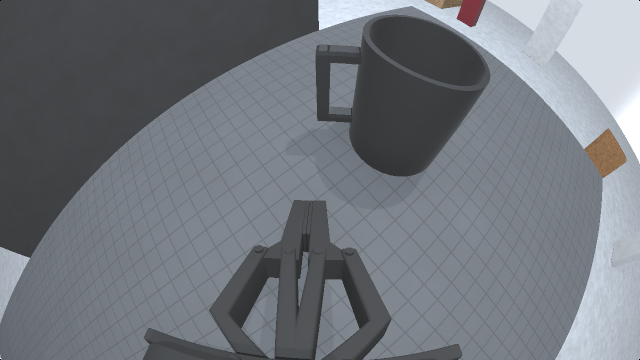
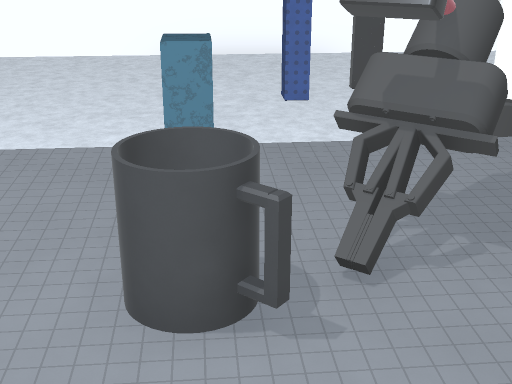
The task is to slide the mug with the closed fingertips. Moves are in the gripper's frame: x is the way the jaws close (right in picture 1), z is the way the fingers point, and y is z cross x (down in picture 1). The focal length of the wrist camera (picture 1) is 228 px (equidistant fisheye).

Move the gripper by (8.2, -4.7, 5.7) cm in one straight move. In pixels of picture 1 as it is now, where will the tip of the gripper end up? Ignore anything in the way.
(405, 128)

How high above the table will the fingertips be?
1.1 cm

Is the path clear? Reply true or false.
false

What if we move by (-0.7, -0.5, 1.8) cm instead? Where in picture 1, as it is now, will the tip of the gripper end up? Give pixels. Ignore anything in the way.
(301, 191)
